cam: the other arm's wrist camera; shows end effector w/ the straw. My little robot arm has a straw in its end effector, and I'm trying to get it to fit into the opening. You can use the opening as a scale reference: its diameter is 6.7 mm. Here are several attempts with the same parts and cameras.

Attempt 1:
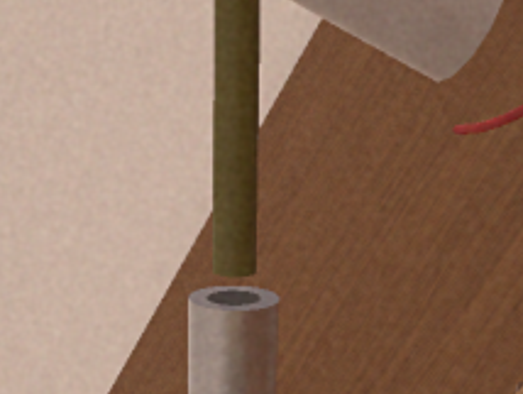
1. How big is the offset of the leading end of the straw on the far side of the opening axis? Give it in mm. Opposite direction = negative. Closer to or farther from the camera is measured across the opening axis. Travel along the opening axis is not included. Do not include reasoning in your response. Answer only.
0

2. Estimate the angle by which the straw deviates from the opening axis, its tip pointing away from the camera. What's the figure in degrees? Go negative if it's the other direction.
0
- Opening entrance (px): (233, 297)

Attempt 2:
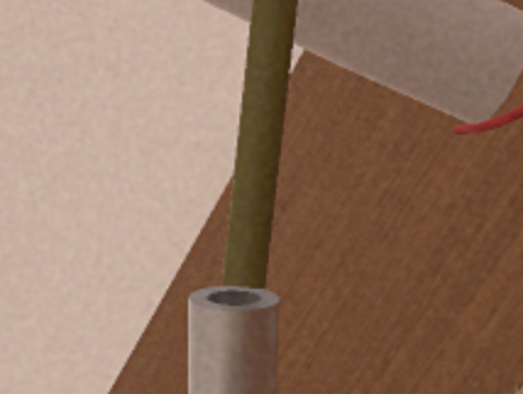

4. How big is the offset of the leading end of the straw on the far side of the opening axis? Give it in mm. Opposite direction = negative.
-1

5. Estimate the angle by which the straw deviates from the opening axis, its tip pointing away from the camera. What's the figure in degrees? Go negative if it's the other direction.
-9
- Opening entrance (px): (233, 297)

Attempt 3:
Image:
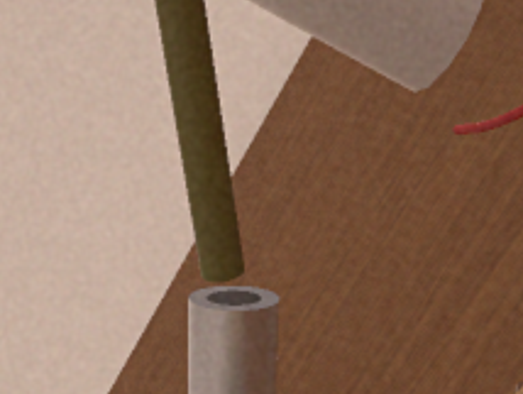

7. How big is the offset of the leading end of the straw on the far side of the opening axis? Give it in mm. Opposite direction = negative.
-1

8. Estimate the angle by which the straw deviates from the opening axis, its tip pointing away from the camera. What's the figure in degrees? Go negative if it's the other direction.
+13
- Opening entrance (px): (233, 297)

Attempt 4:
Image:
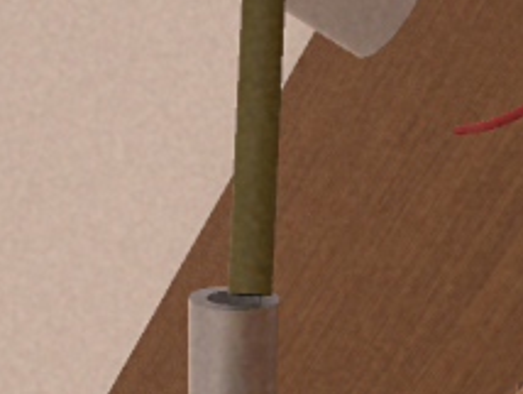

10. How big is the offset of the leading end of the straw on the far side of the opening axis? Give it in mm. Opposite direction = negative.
-2

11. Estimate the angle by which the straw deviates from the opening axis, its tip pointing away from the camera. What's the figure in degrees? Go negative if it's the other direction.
-20
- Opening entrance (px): (233, 297)

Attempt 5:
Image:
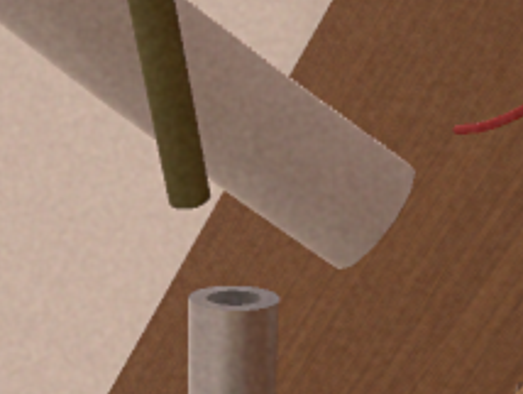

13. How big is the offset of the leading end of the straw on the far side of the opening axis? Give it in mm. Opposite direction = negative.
+7

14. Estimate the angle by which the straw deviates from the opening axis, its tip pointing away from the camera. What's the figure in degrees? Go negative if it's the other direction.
+19
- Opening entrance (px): (233, 297)
